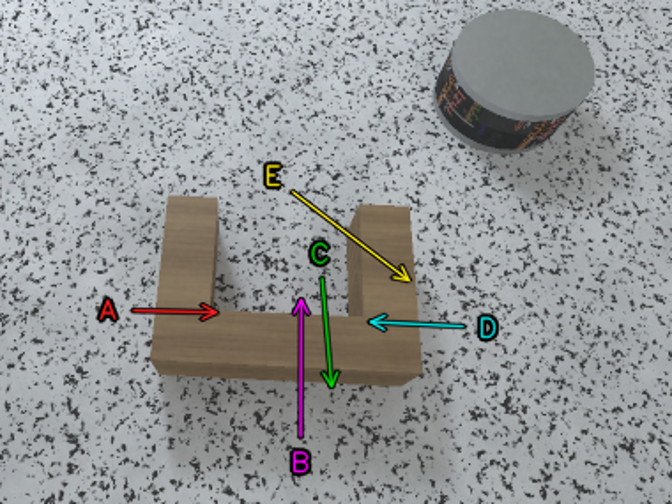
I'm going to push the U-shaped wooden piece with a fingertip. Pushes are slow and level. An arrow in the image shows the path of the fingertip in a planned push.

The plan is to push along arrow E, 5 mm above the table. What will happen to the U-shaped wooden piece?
It slides, and turns clockwise by about 35° (seen from above).
